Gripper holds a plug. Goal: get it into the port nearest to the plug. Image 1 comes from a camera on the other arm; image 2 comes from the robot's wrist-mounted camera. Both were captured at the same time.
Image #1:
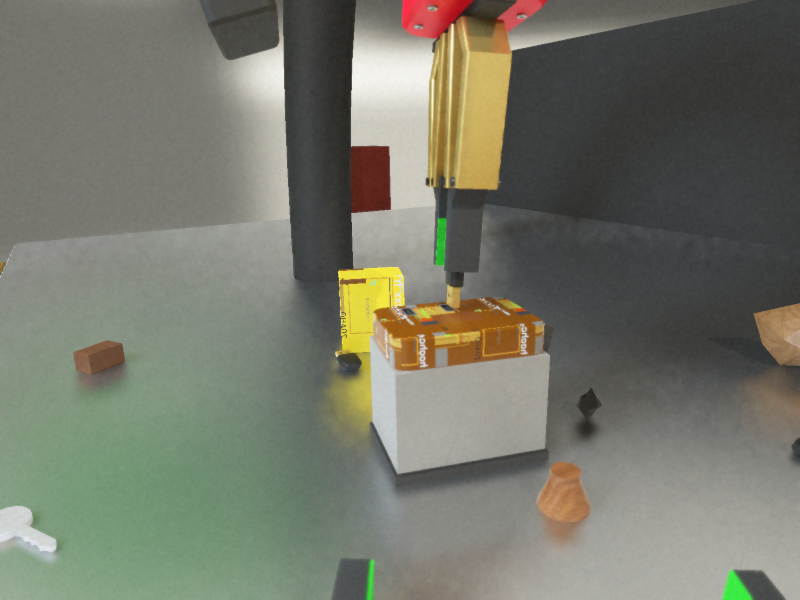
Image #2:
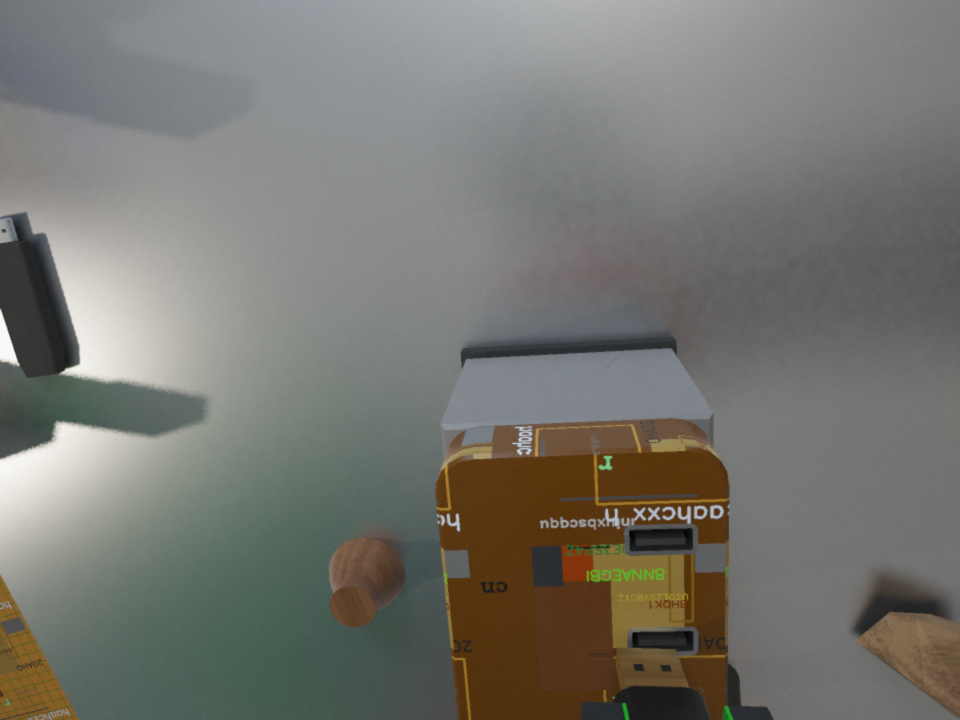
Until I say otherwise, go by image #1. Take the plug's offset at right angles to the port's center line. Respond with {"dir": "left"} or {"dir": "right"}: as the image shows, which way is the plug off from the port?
{"dir": "right"}

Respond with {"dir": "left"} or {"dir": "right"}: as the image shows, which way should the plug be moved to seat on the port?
{"dir": "left"}

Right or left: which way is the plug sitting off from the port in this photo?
right

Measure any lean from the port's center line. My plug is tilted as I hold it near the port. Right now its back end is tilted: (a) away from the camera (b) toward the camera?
a

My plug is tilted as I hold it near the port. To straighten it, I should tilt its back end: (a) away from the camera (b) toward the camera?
b

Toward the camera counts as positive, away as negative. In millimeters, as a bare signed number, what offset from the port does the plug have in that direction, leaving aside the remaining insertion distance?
2.8

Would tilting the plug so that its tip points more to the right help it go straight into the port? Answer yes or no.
yes

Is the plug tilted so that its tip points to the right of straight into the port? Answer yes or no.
no
